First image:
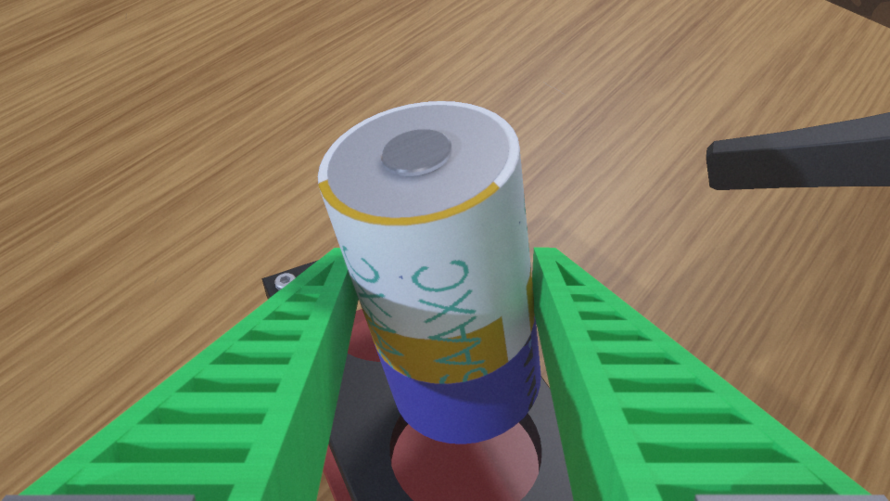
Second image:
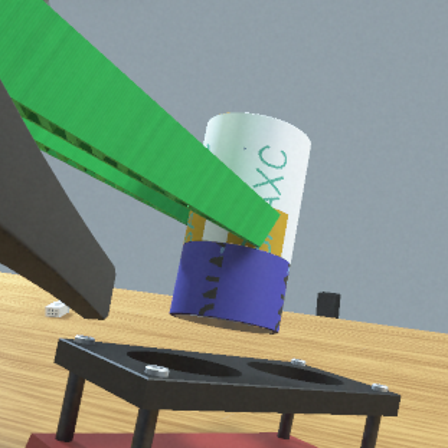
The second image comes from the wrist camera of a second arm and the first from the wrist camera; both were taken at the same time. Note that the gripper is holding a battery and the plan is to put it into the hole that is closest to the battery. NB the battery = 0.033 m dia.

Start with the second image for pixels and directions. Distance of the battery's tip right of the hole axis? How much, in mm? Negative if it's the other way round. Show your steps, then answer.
Tip at (224, 324), hole at (185, 363)
Gap along the axis ≈ 13.3 mm
Pushed straight in, it lands at (215, 368)
Its miss has a component of 30.1 px right
Scale that way ≈ 3.39 px/mm
Offset = 30.1 / 3.39 = 8.9 mm
So: +8.9

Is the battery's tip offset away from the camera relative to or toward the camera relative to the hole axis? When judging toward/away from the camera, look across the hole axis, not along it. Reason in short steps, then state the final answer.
The second image: tip at (224, 324), hole at (185, 363)
The first image: tip at (466, 378), hole at (465, 446)
Let g be the gap along the axis, d the offset away from the second image's camera, and s the offset to the right in the second image
s ≈ 8.9 mm
In the second image it looks 13.4 mm out along the axis: 0.99 g + 0.13 d = 13.4
In the first image it looks -0.5 mm across the axis (right is positive): -0.99 d + 0.11 s = -0.5
Solving: g = 13.3 mm, d = 1.5 mm
So: Away

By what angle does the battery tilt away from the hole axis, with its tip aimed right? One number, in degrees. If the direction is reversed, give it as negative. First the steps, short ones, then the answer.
Tip at (224, 324)
50 mm back along its center line: (253, 168)
If it were straight, that would be at (257, 162)
The difference has a component of 2.7 px left
At about 3.28 px/mm, that's 2.7 / 3.28 = 0.8 mm
Its tail end leans asin(0.8 / 50) = 1° that way, so its tip points right
So: +1

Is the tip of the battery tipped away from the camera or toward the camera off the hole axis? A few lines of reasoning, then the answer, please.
If it were straight, the battery would be seen about 86° from end-on
It's seen about 95° from end-on
Its tail end leans 95 - 86 = 9° away from the camera, so its tip points toward the camera
So: Toward

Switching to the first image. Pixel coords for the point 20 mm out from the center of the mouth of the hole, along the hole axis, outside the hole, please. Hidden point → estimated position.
(467, 395)

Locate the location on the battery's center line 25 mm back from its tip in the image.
(449, 303)

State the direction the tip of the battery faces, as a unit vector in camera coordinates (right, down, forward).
[0.15, 0.72, 0.68]

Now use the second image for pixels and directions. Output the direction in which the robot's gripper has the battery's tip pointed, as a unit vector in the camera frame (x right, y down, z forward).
[-0.16, 0.97, -0.17]

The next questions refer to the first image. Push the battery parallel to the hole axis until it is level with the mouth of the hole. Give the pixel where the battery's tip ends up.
(465, 411)

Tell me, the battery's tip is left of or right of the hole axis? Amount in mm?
Left, 0.5 mm
